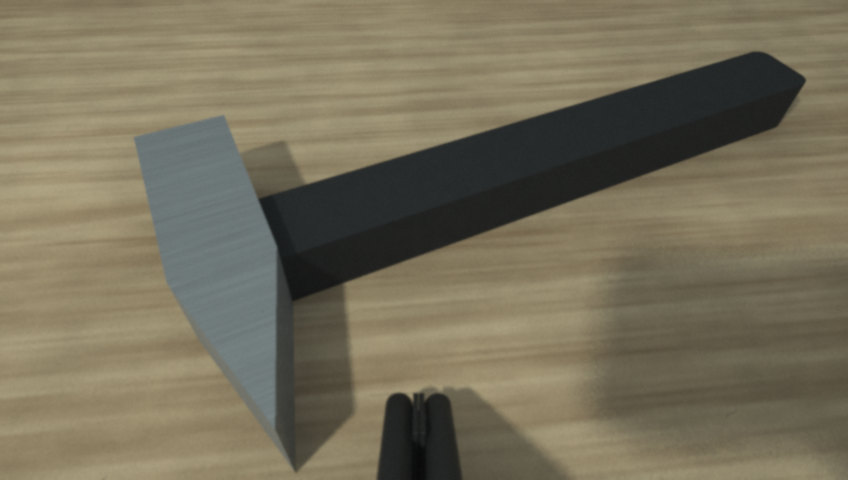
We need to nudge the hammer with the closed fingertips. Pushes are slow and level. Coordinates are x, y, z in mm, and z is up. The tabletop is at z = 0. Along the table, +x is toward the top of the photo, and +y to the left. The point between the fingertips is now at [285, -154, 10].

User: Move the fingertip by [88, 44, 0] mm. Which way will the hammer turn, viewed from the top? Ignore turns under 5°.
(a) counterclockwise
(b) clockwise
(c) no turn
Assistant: a
